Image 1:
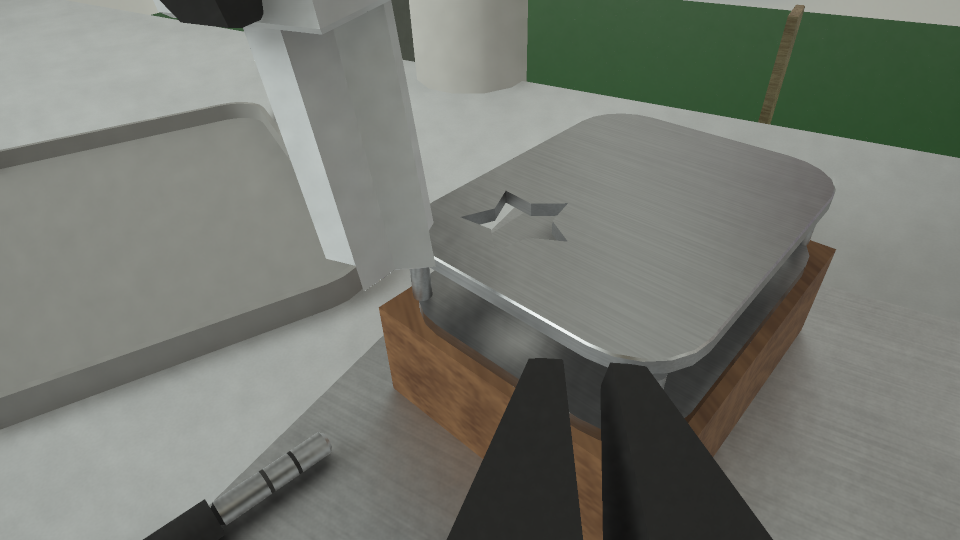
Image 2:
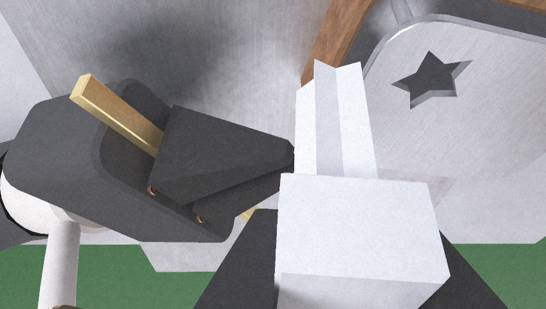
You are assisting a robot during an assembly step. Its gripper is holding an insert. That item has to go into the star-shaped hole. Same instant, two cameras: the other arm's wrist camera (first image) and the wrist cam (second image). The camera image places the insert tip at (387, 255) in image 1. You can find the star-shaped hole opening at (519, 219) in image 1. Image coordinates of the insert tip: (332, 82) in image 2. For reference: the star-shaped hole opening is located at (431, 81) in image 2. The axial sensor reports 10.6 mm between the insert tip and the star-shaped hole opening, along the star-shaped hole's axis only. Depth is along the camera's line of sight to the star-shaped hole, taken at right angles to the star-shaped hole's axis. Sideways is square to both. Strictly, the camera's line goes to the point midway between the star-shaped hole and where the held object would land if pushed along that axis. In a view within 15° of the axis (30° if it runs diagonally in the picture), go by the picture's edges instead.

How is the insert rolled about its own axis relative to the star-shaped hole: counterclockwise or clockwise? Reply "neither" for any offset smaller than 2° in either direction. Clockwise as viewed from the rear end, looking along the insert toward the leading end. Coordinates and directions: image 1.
counterclockwise

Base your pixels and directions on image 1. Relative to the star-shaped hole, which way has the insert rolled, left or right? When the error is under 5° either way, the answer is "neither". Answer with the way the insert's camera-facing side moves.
right
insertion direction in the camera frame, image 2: [-0.02, -0.79, 0.61]
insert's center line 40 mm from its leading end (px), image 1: (329, 39)

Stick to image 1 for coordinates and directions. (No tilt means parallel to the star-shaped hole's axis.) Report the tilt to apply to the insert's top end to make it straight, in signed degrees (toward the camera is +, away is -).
-3°

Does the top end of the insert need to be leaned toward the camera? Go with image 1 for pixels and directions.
No
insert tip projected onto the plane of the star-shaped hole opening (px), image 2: (328, 60)
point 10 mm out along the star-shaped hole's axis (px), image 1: (519, 182)
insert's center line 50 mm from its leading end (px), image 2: (341, 226)
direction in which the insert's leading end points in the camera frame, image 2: [0.06, -0.77, 0.64]

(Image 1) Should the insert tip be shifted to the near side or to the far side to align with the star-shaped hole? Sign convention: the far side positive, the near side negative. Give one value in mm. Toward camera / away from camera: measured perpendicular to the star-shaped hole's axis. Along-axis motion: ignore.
26.2

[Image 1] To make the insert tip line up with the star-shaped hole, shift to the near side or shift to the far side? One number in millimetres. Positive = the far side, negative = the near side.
26.2

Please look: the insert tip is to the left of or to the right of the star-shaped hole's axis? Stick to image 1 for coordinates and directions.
left

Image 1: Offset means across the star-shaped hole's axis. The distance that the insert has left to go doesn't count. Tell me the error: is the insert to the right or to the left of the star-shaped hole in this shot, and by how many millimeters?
To the left, 28.2 millimeters
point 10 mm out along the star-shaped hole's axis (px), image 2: (439, 101)
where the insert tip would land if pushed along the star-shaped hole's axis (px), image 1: (394, 297)
